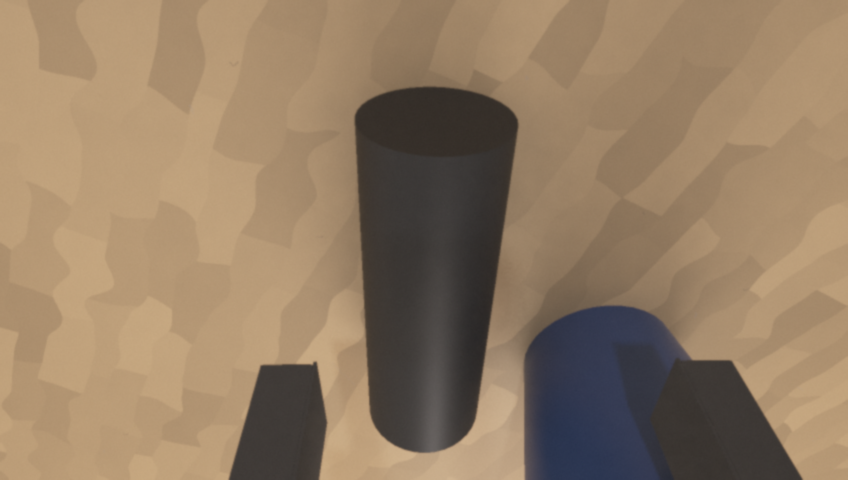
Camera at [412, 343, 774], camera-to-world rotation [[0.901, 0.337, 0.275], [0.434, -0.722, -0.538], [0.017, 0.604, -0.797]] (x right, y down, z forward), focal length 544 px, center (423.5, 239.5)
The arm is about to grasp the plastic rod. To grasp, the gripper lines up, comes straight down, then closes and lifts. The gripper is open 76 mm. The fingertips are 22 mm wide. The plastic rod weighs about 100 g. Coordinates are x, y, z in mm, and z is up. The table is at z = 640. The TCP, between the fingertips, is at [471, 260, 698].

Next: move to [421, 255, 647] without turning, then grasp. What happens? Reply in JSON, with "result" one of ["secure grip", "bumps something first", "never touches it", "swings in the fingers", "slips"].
{"result": "bumps something first"}
